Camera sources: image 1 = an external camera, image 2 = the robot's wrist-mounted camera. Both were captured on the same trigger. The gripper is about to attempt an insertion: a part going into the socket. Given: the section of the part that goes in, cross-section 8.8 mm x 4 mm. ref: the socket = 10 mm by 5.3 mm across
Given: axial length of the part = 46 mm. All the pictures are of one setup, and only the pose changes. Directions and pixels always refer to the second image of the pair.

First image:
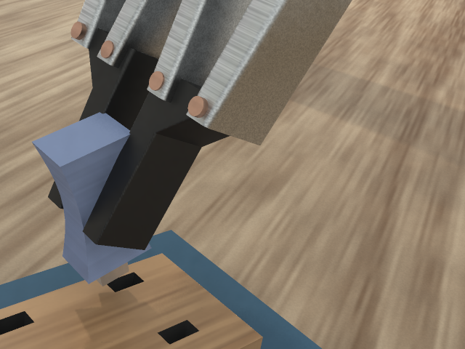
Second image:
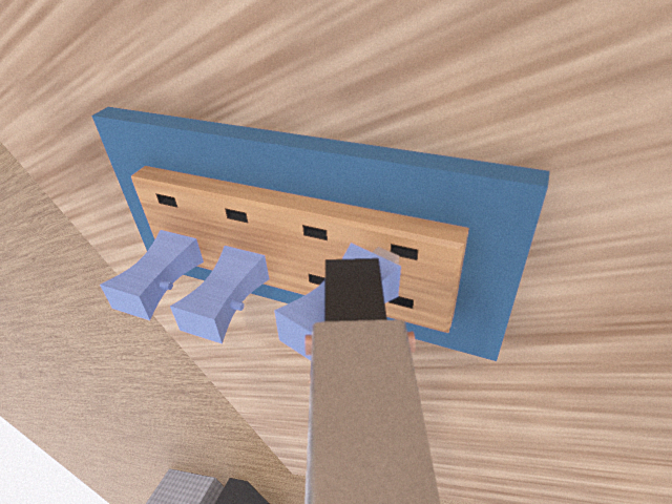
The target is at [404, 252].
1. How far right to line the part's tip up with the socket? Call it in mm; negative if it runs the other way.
4.3

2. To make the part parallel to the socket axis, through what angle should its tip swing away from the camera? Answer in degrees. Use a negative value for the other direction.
4

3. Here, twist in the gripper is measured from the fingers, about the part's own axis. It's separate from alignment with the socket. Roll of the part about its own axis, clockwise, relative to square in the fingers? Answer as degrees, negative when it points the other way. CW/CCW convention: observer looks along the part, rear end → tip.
0
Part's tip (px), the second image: [388, 255]
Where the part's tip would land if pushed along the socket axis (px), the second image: [391, 249]
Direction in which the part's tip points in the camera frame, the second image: [0.61, -0.53, 0.59]

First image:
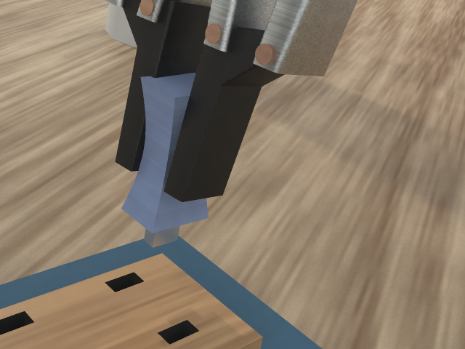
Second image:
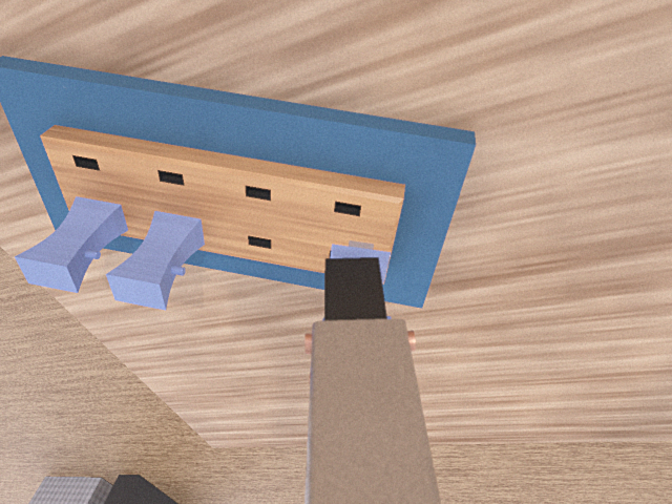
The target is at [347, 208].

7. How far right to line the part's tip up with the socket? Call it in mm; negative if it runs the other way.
-7.8

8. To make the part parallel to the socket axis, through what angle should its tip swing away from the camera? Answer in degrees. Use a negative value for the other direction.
0

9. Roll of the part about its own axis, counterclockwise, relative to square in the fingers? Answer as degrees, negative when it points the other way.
-6

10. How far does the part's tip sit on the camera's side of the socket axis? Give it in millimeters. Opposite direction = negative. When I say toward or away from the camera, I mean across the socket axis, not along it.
-4.0
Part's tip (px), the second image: [360, 246]
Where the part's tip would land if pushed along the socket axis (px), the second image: [365, 221]
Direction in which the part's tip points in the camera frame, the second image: [0.12, -0.67, 0.73]

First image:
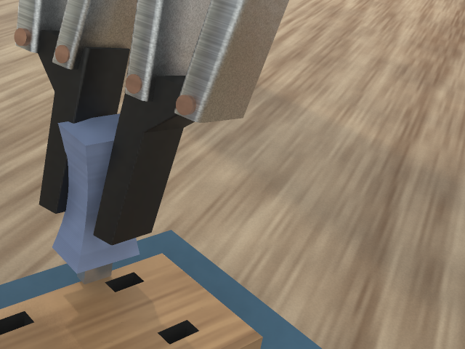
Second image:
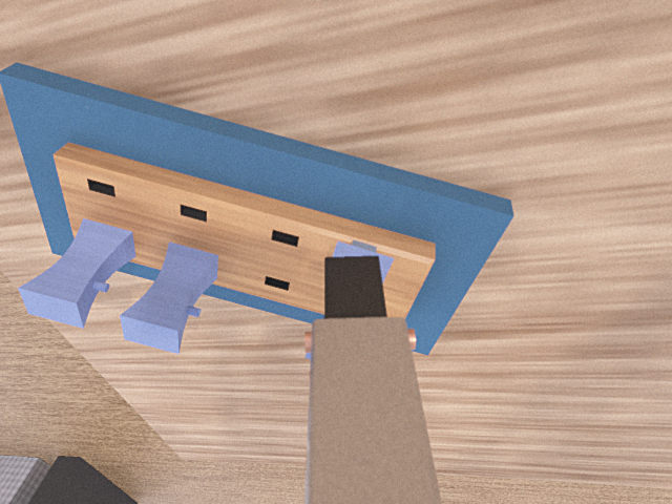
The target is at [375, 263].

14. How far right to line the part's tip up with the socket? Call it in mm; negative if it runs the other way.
5.4

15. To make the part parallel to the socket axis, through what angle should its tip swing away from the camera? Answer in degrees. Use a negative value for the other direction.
0

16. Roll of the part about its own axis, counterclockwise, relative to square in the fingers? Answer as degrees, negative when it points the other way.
-16

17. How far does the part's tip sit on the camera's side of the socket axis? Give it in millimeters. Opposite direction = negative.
7.0
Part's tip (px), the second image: [363, 247]
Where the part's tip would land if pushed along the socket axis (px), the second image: [363, 246]
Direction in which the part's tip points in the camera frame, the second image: [0.17, -0.66, 0.73]
